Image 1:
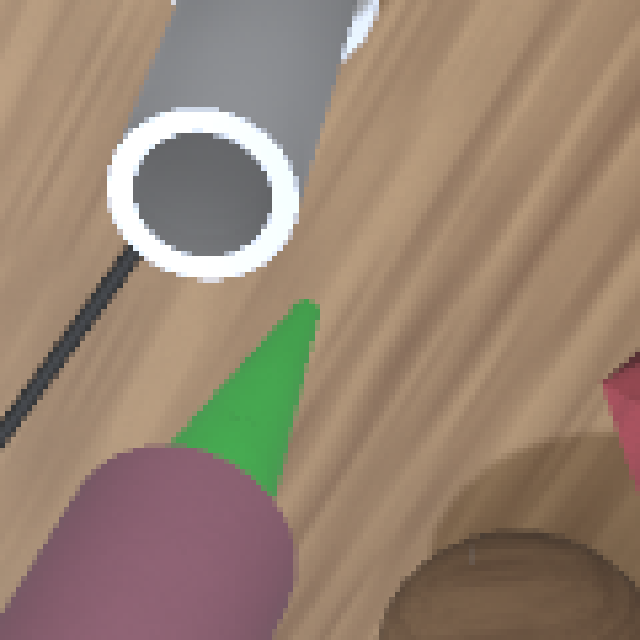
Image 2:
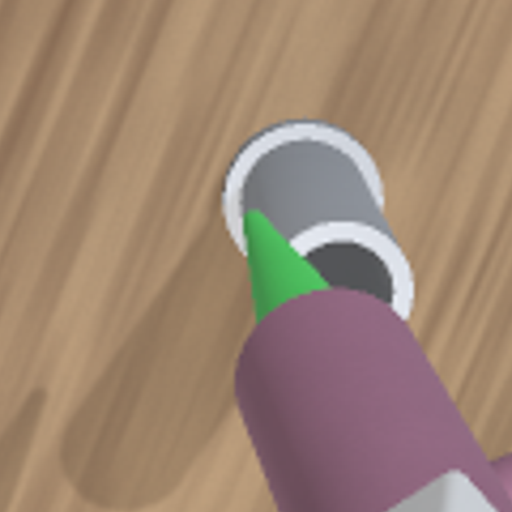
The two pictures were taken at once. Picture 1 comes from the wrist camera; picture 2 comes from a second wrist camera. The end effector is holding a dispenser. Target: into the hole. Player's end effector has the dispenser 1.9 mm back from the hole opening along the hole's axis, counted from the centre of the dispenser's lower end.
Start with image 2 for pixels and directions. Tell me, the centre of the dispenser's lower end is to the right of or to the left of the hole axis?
Left
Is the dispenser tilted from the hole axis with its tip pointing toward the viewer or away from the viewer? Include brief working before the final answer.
Tip at [252, 220]
50 mm back along its center line: [341, 404]
If it were straight, that would be at [292, 355]
The difference has a component of 63.5 px away from the viewer
At about 10.62 px/mm, that's 63.5 / 10.62 = 6.0 mm
Its tail end leans asin(6.0 / 50) = 7° that way, so its tip points toward the viewer
Answer: Toward
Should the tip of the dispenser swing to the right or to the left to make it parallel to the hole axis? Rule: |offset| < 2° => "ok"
Right
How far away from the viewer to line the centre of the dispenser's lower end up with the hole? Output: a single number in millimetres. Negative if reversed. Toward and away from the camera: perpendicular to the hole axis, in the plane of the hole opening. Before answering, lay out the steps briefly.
Image 2: tip at [252, 220], hole at [340, 293]
Image 1: tip at [306, 311], hole at [202, 195]
Let g be the gap along the axis, d the offset away from image 2's camera, and s the offset to the right in image 2
s ≈ -6.4 mm
In image 2 it looks -10.9 mm out along the axis: 0.29 g + 0.96 d + 0.04 s = -10.9
In image 1 it looks 6.5 mm out along the axis: 0.49 g - 0.74 d + 0.47 s = 6.5
Solving: g = 1.8 mm, d = -11.6 mm
Answer: 11.6
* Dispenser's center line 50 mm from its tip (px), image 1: [157, 594]
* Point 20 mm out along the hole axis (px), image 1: [161, 312]
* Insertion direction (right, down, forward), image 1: [0.22, -0.52, 0.83]
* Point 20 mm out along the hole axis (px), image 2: [360, 345]
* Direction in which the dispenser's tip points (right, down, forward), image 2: [-0.29, -0.31, 0.90]
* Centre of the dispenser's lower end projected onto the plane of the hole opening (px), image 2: [251, 216]
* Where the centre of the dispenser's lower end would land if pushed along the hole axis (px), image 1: [309, 300]
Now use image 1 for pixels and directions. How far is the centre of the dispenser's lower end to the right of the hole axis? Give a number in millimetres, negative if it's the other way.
11.4
